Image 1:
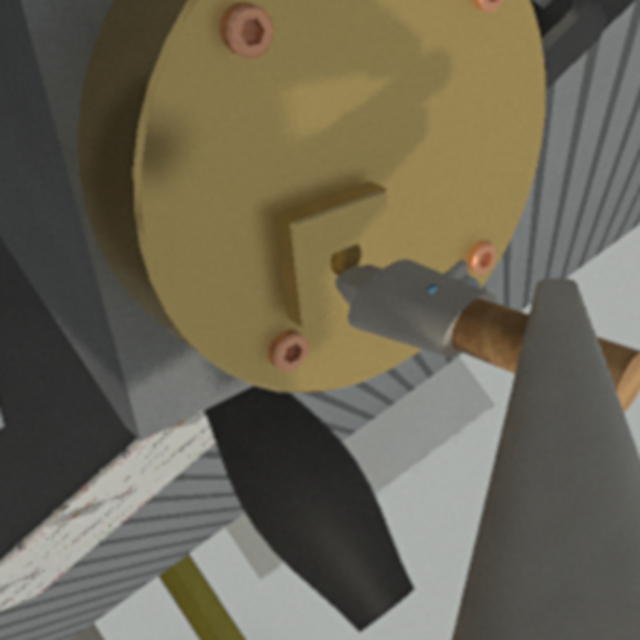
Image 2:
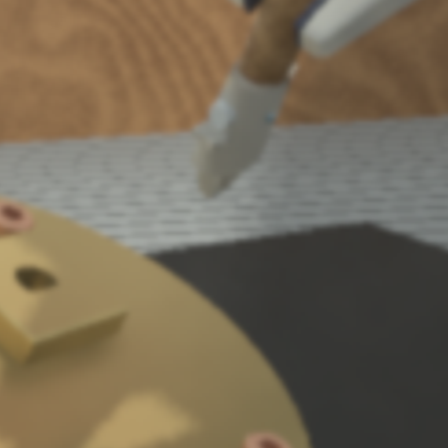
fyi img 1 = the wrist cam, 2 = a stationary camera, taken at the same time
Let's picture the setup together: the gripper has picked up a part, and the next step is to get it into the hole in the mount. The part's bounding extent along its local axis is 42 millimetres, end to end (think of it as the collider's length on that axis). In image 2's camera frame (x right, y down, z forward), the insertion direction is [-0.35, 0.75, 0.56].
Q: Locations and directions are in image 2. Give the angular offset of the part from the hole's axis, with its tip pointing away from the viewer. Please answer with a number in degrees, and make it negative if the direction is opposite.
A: 9
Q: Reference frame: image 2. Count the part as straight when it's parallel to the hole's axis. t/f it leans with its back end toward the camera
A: true
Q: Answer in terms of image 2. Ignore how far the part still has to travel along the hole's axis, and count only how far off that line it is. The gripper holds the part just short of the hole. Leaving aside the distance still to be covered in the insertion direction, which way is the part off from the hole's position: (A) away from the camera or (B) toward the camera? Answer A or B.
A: A
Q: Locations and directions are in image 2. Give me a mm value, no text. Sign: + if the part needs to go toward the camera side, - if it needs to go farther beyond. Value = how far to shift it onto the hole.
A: 7.3
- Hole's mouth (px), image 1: (346, 258)
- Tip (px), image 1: (344, 278)
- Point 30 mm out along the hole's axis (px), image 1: (479, 332)
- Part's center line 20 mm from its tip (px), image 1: (467, 323)
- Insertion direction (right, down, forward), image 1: [-0.76, -0.39, 0.52]
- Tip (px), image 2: (211, 191)
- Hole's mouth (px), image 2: (36, 280)
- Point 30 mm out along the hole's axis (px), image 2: (114, 94)
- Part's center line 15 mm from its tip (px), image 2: (248, 103)
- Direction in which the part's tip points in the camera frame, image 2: [-0.28, 0.68, 0.68]
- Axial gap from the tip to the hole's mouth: 19.1 mm
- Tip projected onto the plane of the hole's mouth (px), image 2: (159, 302)
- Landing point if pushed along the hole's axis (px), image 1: (260, 230)
